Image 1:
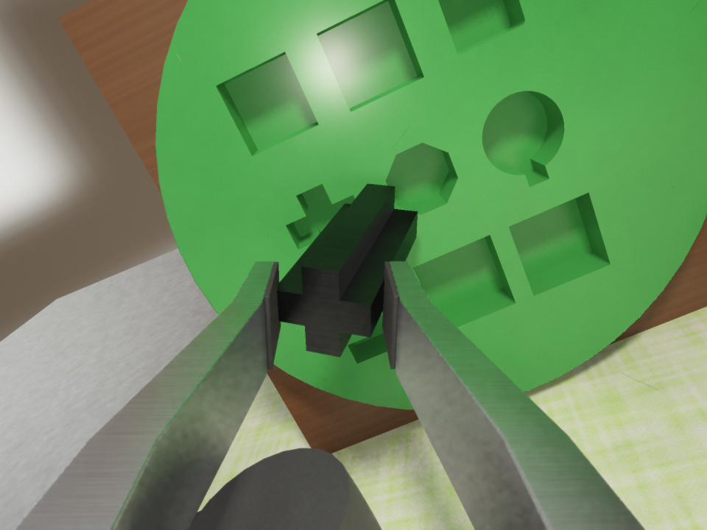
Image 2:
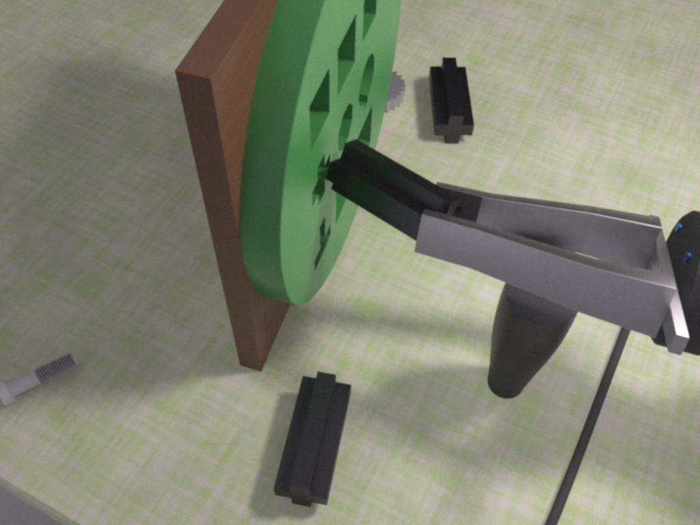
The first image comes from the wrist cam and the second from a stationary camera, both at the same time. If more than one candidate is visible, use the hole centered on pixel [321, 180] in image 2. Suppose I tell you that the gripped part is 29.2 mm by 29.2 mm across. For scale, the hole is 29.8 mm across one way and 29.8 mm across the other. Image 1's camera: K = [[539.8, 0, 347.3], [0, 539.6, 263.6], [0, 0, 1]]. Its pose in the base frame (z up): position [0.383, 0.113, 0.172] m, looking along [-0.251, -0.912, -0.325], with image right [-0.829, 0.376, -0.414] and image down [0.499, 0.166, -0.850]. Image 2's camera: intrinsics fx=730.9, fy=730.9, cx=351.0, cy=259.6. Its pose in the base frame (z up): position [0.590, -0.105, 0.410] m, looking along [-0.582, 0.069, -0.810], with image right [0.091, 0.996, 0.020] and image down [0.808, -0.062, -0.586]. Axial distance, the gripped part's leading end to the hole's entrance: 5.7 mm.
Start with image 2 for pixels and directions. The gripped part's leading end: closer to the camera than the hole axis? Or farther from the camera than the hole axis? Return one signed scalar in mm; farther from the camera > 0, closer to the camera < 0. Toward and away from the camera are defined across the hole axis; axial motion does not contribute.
18.7

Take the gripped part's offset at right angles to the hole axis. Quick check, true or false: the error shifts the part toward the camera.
False

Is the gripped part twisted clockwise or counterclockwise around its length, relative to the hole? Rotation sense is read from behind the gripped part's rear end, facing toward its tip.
Clockwise

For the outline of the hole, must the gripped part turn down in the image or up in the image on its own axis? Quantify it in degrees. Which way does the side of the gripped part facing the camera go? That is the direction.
25.0° down

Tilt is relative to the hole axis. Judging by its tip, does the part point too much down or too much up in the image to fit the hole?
up

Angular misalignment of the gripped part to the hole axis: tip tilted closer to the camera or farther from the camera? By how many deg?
14.2° farther

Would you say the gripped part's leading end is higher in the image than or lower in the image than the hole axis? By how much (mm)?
11.2 mm higher

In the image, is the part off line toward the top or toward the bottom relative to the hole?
Toward the top
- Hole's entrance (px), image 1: (325, 222)
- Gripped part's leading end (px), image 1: (380, 220)
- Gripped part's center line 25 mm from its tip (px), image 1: (362, 247)
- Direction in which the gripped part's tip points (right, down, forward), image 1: [0.30, -0.46, 0.84]
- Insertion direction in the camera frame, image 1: [-0.03, -0.35, 0.94]
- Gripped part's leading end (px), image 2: (343, 164)
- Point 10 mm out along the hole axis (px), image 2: (339, 184)
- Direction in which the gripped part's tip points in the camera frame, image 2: [-0.79, -0.51, 0.35]
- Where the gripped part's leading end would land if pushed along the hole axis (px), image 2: (333, 161)
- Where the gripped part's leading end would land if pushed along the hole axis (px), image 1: (379, 216)
